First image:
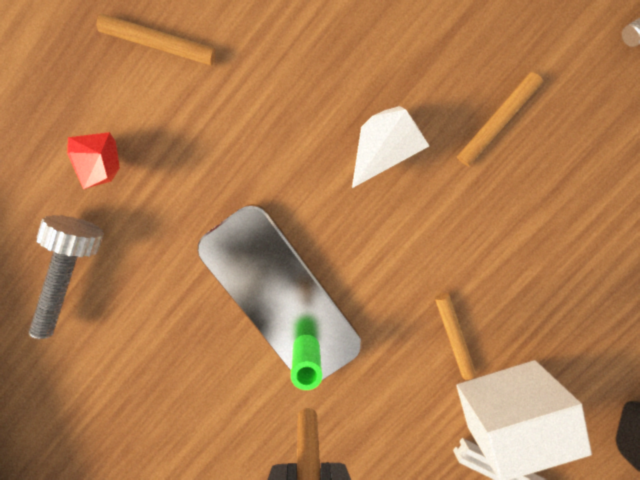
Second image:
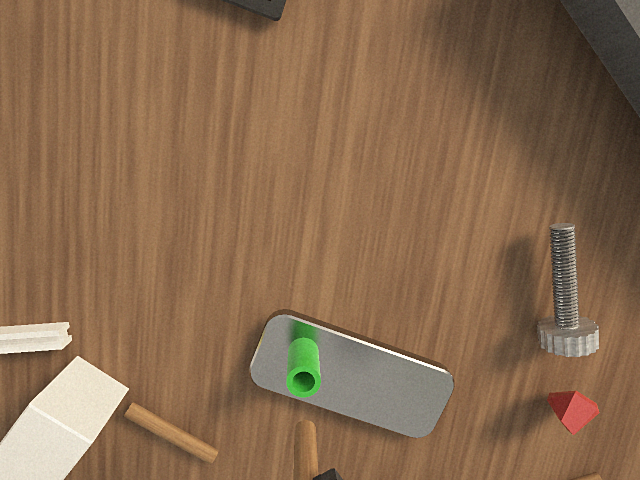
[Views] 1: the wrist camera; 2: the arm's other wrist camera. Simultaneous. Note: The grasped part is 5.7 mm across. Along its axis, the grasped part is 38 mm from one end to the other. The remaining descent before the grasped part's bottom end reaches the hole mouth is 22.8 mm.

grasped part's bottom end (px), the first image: (307, 416)
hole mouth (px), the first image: (306, 375)
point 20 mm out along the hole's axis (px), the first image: (307, 412)
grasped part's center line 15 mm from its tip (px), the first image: (308, 454)
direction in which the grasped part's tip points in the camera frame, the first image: [-0.04, -0.23, 0.97]
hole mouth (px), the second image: (303, 381)
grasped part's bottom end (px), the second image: (305, 429)
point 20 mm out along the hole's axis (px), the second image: (304, 421)
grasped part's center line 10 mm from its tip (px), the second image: (305, 455)
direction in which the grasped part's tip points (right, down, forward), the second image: [-0.04, -0.23, 0.97]
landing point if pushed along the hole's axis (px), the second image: (304, 383)
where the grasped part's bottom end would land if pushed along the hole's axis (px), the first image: (306, 374)
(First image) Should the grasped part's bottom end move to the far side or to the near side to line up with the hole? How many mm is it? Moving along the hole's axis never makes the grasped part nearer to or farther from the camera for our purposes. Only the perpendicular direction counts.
0.7 mm to the far side
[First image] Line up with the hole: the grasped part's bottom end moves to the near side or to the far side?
far side
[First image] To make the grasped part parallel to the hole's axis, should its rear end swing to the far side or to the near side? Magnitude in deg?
0°
